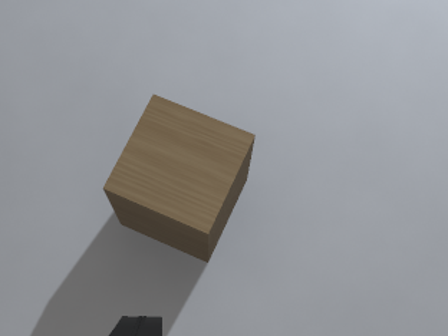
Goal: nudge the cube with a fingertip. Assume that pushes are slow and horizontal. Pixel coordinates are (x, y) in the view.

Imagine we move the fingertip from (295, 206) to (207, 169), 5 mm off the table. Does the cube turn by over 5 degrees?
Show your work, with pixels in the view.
In the view, it goes mostly left.
The center of mass is at (182, 183). Projected to the push's height, it's at (184, 198).
The push's line passes above the center of mass.
Pushing left, above the center of mass, turns it counterclockwise.
Answer: Yes
